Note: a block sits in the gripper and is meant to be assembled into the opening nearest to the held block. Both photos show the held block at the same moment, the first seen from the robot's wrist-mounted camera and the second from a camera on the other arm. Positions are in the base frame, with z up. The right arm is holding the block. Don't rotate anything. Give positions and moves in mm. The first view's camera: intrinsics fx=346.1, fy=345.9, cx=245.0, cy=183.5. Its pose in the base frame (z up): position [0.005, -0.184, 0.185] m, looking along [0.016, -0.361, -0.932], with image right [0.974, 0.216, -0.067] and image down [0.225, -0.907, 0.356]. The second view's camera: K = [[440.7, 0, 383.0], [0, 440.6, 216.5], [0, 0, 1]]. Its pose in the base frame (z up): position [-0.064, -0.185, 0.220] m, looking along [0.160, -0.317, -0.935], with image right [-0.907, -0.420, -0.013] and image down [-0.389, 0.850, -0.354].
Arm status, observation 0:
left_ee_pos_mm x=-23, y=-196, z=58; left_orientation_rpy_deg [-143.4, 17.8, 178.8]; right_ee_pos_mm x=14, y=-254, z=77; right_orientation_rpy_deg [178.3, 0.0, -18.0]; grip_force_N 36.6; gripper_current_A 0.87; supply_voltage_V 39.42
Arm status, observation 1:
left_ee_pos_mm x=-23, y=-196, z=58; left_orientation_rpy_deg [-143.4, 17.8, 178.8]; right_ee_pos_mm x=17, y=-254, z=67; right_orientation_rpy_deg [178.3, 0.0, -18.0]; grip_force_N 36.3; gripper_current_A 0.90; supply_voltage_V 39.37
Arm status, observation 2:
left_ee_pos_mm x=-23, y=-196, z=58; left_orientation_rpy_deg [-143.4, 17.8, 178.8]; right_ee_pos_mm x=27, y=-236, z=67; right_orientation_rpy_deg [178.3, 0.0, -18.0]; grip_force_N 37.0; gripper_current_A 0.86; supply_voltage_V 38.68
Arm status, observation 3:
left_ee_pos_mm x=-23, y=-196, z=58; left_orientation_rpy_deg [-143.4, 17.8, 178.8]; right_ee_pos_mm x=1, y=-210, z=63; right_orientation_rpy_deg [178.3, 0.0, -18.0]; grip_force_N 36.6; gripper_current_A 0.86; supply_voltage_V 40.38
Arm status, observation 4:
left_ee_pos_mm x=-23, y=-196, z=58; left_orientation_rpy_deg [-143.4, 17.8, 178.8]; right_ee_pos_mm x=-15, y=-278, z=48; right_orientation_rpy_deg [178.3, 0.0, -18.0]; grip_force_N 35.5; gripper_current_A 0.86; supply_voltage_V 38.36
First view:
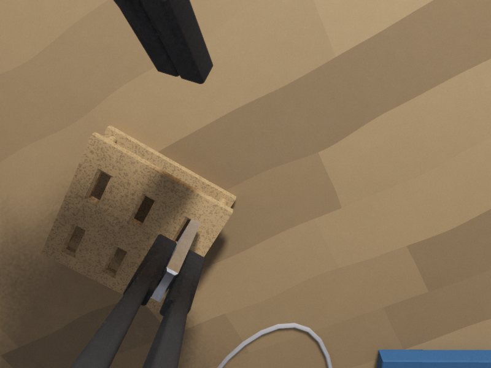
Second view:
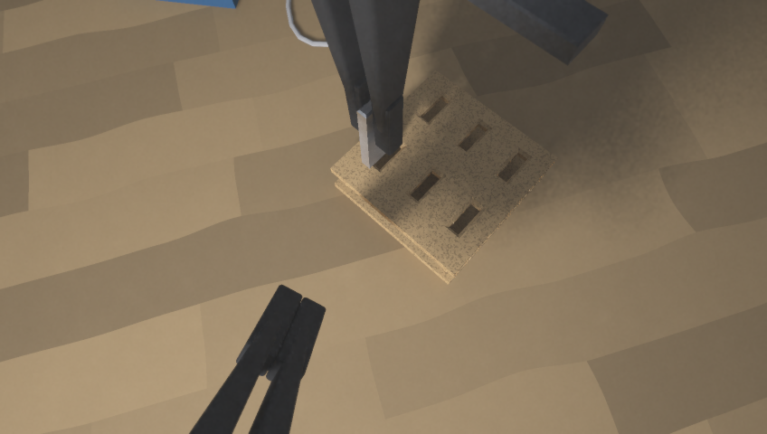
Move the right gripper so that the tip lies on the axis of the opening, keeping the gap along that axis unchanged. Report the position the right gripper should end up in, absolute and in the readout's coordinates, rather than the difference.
x=-18, y=-283, z=48
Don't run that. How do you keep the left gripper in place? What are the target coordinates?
x=-23, y=-196, z=58
